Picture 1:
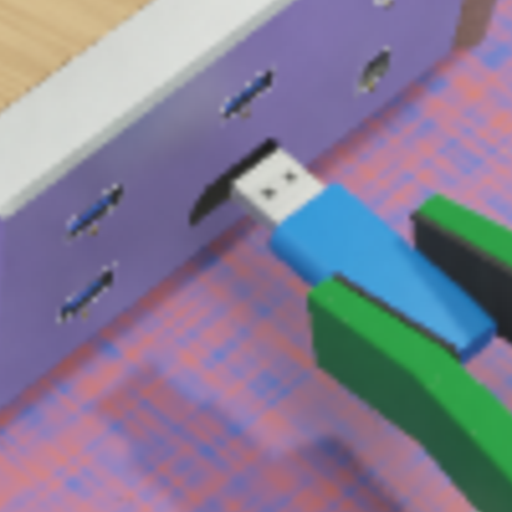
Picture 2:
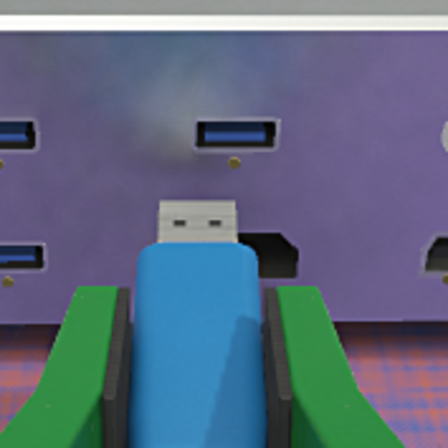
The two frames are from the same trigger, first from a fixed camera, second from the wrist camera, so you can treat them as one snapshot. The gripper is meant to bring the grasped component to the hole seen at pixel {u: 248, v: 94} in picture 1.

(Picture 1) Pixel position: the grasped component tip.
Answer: [254, 172]
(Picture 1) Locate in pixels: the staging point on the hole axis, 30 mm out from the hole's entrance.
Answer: [375, 195]
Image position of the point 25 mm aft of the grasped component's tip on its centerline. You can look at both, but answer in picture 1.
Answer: [356, 262]
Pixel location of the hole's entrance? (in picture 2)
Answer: [235, 134]
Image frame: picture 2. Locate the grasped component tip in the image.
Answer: [197, 211]
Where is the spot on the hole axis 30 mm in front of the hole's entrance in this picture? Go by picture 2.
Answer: [248, 254]
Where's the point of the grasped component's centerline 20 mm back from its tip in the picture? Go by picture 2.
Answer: [197, 298]
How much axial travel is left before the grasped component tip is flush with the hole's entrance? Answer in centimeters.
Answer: 0.86 cm
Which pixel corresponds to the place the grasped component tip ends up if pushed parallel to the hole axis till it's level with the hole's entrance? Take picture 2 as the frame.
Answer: [195, 179]
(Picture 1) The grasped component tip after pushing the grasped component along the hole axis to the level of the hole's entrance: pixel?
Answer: [219, 143]
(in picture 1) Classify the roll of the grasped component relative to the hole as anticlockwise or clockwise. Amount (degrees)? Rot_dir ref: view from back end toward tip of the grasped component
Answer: 1 degree anticlockwise
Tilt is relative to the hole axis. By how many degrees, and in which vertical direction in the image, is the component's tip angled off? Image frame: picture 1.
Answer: 2° up
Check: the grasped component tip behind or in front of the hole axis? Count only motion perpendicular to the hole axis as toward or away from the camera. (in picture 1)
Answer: Behind
